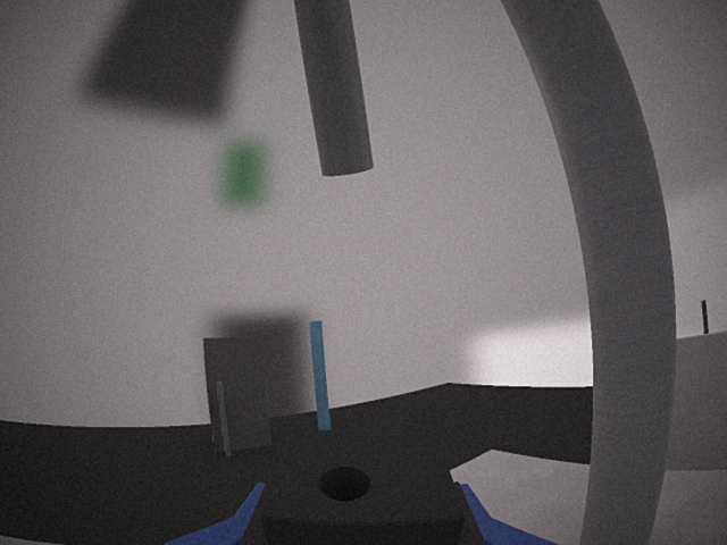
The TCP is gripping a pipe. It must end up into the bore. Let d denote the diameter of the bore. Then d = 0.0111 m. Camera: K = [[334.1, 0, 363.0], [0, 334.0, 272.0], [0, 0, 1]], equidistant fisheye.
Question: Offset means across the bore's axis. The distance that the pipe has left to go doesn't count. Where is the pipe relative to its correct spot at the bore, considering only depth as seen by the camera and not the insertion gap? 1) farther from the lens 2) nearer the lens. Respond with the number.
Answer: 1
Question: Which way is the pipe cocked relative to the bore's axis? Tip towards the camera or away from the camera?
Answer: away
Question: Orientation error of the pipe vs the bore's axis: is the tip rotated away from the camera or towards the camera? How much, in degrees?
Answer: away, 17°
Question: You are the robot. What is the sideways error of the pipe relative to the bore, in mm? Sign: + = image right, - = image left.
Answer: +1.4 mm
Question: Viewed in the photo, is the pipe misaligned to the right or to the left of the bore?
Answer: Right
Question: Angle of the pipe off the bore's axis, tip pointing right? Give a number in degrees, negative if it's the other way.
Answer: 9
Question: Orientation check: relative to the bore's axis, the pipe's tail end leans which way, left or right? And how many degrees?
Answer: left, 9°
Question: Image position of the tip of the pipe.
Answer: (347, 170)
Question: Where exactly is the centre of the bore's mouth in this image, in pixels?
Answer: (344, 483)
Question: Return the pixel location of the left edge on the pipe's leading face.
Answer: (322, 174)
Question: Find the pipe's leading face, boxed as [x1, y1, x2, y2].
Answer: [322, 165, 373, 176]
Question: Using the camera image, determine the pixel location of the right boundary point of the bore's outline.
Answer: (370, 482)
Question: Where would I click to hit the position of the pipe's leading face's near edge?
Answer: (349, 174)
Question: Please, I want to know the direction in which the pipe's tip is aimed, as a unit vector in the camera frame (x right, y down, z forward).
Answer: [0.14, 0.88, 0.45]
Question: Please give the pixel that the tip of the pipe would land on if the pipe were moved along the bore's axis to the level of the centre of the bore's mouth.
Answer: (350, 471)
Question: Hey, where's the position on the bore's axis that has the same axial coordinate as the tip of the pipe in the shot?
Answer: (339, 166)
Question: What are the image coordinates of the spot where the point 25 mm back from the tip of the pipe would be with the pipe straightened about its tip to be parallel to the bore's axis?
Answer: (349, 43)
